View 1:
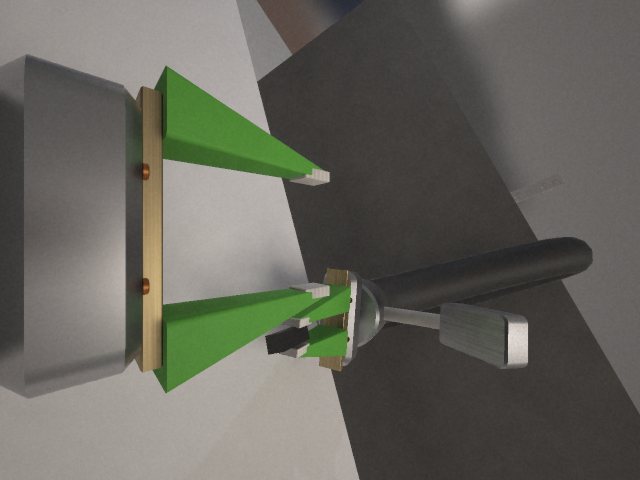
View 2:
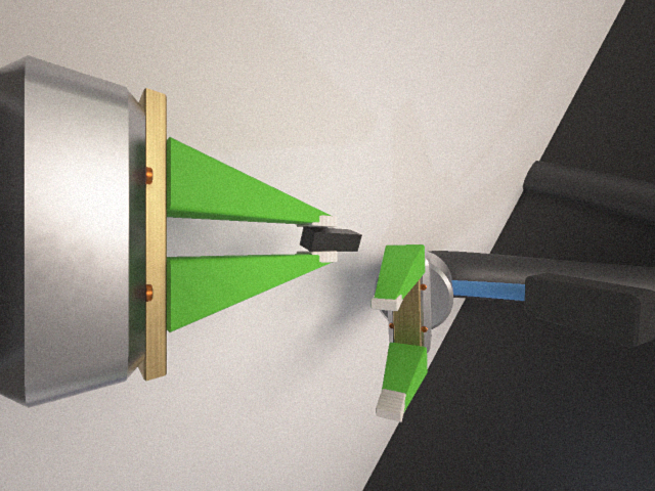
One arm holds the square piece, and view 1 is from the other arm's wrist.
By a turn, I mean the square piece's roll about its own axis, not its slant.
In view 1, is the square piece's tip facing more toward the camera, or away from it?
Toward

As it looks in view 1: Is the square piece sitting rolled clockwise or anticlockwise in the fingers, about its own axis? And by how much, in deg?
Anticlockwise, 20 degrees

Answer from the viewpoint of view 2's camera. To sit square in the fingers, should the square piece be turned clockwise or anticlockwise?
Anticlockwise
